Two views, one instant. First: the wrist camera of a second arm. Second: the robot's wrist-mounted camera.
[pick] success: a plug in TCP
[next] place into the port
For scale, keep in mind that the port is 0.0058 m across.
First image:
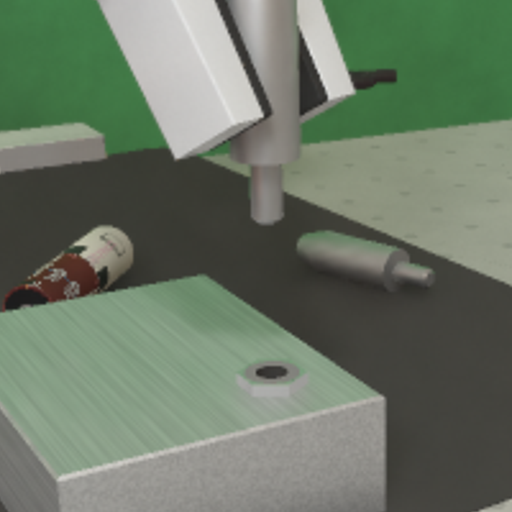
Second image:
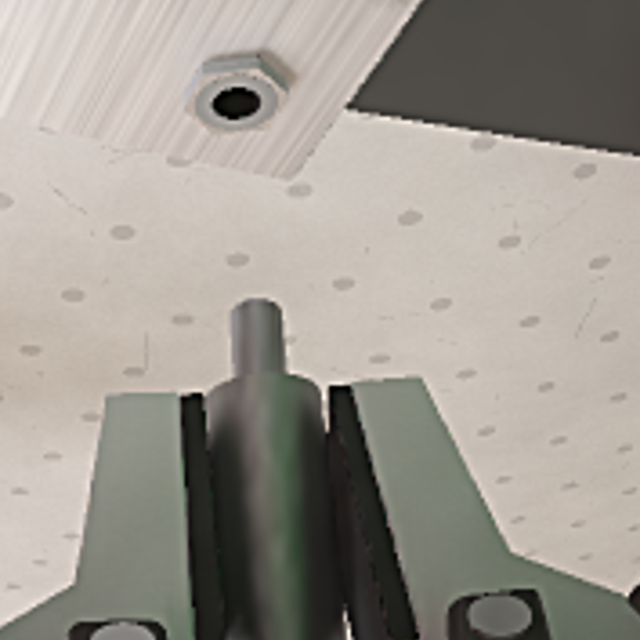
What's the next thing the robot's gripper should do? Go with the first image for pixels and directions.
It's lined up and straight, so slide it straight in.
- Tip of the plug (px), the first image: (267, 220)
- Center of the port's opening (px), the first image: (272, 372)
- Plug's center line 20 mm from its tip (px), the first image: (263, 101)
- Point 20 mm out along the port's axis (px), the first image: (268, 265)
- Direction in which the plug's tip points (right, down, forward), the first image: [0.01, 0.91, 0.41]
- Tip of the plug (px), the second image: (255, 307)
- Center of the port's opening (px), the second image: (236, 103)
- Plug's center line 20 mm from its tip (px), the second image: (269, 482)
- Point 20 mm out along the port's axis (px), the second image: (249, 244)
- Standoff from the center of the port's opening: 0.0279 m
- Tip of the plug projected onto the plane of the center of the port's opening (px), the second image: (236, 103)
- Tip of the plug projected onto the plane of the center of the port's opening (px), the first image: (272, 372)
